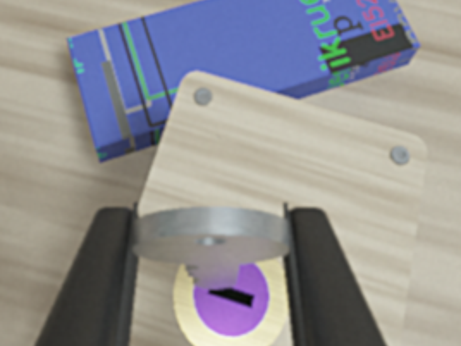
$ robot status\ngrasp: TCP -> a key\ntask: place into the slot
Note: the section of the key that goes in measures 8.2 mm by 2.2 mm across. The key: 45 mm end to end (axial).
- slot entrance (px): (231,294)
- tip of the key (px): (210,281)
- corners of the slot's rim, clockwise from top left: (211,280), (255,295), (251,308), (207,294)
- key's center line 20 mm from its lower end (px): (210,259)
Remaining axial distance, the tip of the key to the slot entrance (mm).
Unclear from nearly end-on: roughly 11 to 27 mm. A side view would help.
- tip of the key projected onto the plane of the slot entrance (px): (208,293)
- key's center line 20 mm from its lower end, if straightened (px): (215,260)
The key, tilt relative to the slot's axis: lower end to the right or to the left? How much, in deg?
2.0 degrees right
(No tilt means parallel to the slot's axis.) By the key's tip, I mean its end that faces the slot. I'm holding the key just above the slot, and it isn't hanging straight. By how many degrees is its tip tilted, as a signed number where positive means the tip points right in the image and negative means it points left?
2.0°
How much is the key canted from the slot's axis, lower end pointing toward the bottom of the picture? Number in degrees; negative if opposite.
0.3
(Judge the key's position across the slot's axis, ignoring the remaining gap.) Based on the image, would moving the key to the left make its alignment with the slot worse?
Yes
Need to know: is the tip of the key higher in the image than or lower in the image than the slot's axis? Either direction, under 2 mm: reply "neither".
neither
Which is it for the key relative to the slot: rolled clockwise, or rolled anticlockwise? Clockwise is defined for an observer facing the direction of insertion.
anticlockwise
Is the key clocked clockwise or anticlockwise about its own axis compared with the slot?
anticlockwise
